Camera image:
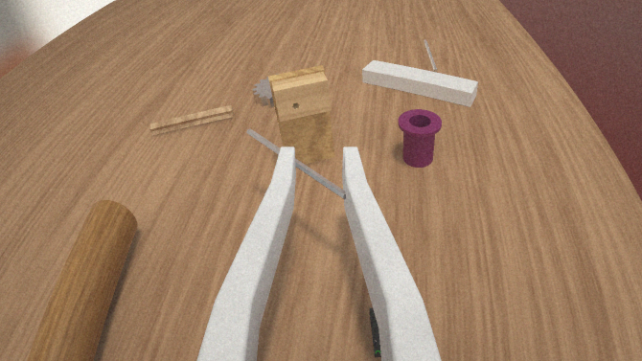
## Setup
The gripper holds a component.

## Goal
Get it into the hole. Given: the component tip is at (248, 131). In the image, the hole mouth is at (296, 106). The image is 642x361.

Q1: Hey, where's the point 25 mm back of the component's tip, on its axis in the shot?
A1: (278, 151)

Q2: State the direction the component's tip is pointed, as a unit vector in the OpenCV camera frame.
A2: [-0.67, -0.43, 0.61]

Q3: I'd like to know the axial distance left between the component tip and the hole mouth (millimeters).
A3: 7.5

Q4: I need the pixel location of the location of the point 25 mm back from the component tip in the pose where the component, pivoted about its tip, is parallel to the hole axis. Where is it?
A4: (252, 161)

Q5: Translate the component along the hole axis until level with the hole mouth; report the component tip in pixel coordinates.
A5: (248, 123)

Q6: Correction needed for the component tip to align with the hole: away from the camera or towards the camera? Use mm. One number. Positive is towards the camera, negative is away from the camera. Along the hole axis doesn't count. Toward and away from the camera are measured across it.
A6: 4.0

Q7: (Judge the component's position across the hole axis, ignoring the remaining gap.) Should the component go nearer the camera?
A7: Yes

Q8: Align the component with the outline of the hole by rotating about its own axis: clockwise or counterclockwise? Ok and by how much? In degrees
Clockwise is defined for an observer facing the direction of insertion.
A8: Can't tell exactly from this view: probably between 22° clockwise and 21° counterclockwise. I'd look again from closer, or from another side.

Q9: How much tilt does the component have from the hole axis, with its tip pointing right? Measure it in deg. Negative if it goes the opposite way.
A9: -30

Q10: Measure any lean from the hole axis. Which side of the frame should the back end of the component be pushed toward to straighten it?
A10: Left
